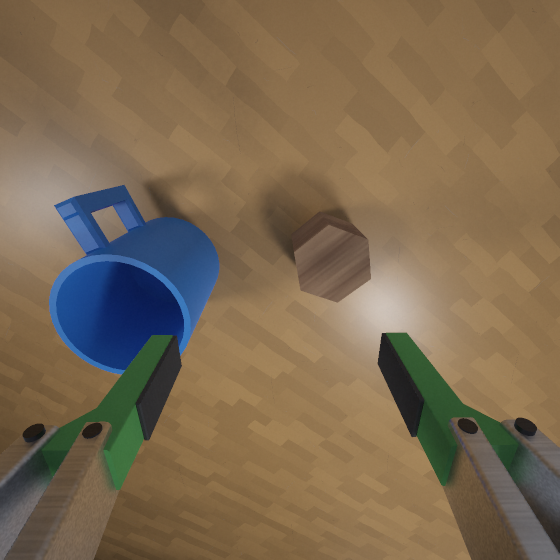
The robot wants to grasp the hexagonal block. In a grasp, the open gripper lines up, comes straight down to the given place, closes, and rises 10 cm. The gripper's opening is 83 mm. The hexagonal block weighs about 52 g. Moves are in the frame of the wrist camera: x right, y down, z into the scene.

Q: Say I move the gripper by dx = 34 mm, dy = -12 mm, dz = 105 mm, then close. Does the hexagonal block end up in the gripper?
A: No

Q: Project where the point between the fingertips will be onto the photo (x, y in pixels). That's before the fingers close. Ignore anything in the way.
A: [324, 302]

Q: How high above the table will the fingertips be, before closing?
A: 24 mm
